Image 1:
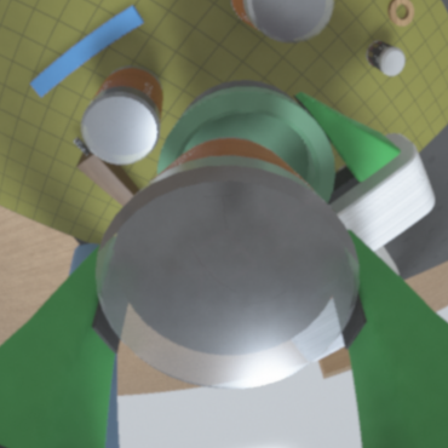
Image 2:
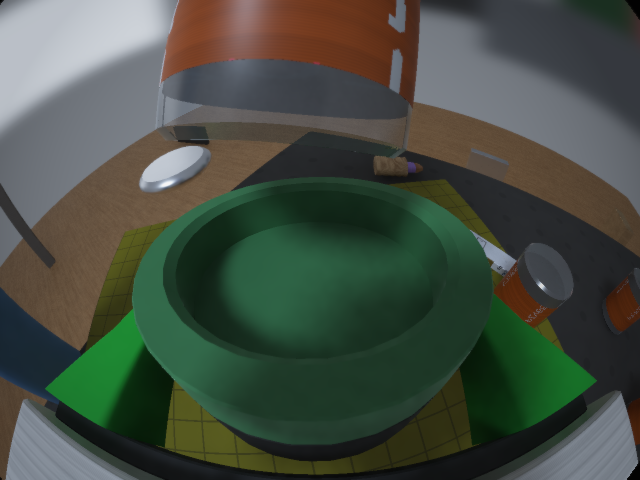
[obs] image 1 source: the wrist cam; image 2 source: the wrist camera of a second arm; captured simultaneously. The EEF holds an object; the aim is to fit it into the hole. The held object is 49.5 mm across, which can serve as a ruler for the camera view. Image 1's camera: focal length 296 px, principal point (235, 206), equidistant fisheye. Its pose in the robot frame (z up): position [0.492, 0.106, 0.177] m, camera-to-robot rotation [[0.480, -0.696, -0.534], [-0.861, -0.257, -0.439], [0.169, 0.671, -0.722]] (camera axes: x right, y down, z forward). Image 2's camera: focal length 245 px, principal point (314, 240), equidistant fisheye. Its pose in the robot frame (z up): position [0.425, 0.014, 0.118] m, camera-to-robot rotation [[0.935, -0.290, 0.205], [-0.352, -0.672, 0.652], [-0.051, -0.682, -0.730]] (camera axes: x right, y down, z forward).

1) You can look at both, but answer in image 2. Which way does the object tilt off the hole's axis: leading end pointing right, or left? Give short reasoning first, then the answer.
Leading end at (280, 142)
30 mm back along its center line: (298, 14)
If it were straight, that would be at (273, 5)
The difference has a component of 24.6 px right
At about 4.96 px/mm, that's 24.6 / 4.96 = 5.0 mm
Its back end leans asin(5.0 / 30) = 10° that way, so its leading end points left
=> left
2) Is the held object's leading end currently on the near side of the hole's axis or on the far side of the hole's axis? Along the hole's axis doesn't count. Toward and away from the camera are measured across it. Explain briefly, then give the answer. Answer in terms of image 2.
Image 2: leading end at (280, 142), hole at (309, 229)
Image 1: leading end at (229, 203), hole at (247, 182)
Let g be the gap along the axis, d the offset away from image 2's camera, and s the offset to the right in image 2
s ≈ -4.8 mm
In image 2 it looks 18.0 mm out along the axis: 0.87 g + 0.49 d + 0.03 s = 18.0
In image 1 it looks 7.1 mm out along the axis: 0.44 g - 0.68 d - 0.59 s = 7.1
Solving: g = 17.9 mm, d = 5.3 mm
=> far side
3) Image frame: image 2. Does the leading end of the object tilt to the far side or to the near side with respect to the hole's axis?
near side
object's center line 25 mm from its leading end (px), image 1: (229, 229)
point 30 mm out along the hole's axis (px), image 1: (251, 222)
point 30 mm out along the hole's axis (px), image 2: (302, 80)
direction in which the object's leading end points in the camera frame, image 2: [-0.12, 0.92, 0.37]
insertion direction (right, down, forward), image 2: [0.03, 0.85, 0.53]
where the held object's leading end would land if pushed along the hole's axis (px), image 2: (287, 219)
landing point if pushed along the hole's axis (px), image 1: (230, 182)
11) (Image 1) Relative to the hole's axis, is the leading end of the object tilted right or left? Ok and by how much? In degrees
0°
